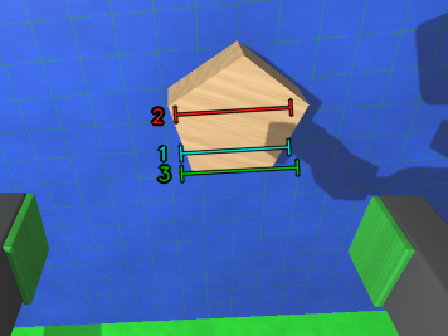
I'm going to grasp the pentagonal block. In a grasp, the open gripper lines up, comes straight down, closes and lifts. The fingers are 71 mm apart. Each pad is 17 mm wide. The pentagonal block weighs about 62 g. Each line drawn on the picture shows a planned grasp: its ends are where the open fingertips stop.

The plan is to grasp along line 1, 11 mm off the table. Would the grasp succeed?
Yes
